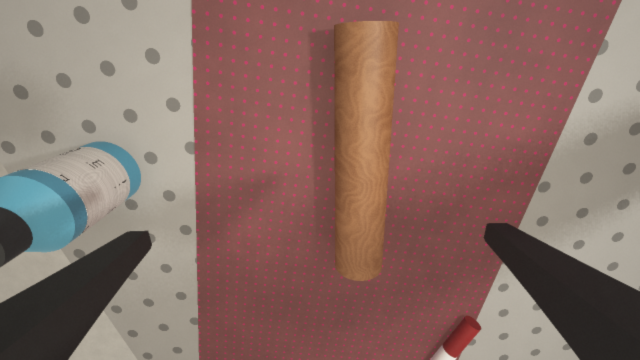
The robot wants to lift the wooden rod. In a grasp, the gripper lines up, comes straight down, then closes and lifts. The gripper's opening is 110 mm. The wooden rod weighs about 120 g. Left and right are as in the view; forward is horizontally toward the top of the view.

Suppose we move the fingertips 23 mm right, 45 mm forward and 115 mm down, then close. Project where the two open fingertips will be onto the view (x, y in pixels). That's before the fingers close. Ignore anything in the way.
(265, 73) and (440, 70)

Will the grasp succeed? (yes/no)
yes

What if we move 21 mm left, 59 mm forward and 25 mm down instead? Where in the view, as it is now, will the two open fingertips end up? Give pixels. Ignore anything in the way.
(85, 44) and (420, 38)

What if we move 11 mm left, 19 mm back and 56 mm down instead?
(191, 209) and (400, 205)

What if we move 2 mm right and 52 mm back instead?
(184, 350) and (462, 343)

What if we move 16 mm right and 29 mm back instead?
(212, 304) and (513, 296)
